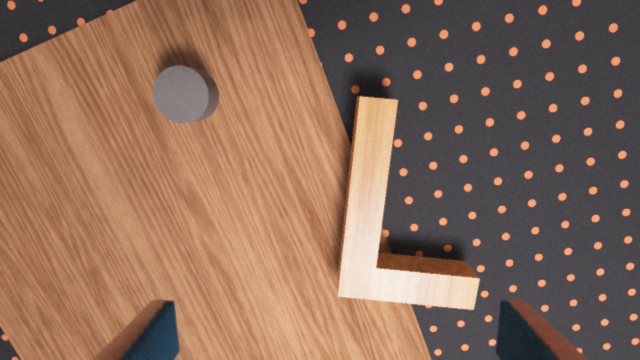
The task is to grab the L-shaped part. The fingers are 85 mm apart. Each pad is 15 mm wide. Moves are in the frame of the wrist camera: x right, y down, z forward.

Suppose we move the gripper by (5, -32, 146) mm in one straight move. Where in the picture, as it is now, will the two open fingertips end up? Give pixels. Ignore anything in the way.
(268, 191) and (399, 189)

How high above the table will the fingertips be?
30 mm

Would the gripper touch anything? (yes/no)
no

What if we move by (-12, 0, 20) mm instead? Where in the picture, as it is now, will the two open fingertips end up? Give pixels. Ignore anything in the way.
(165, 301) and (430, 301)

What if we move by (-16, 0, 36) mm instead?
(171, 287) and (406, 287)

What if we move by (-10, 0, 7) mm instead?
(152, 316) and (450, 316)

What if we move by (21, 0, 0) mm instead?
(254, 325) and (576, 326)

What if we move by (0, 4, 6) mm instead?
(185, 332) and (486, 333)
